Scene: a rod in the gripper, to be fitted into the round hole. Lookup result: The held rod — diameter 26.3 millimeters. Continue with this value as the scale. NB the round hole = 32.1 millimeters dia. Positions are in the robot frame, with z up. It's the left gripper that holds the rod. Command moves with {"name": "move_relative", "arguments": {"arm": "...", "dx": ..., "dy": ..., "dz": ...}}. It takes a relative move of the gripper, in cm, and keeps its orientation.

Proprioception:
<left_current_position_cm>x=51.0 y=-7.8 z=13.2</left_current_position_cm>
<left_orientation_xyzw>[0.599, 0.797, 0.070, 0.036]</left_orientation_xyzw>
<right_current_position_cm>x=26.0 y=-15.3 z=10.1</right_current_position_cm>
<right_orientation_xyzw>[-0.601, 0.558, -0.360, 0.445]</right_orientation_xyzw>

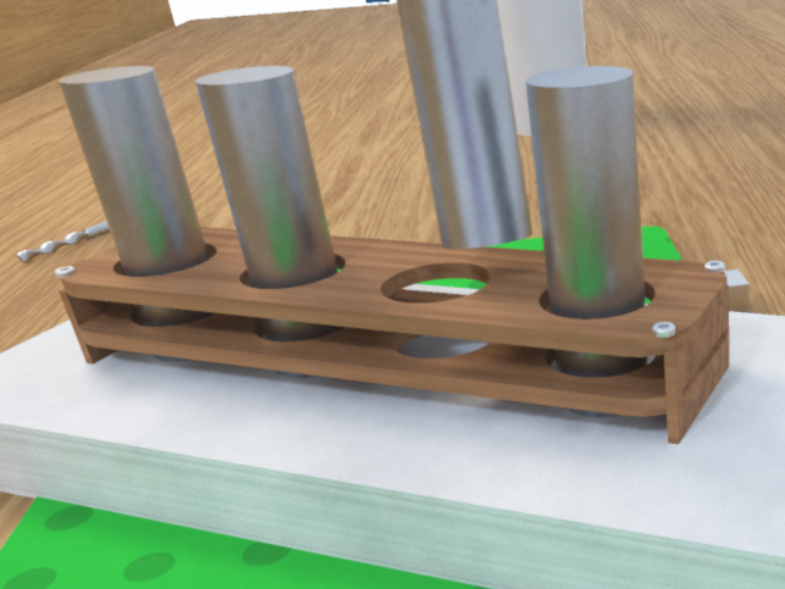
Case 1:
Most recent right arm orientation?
[-0.601, 0.558, -0.360, 0.445]
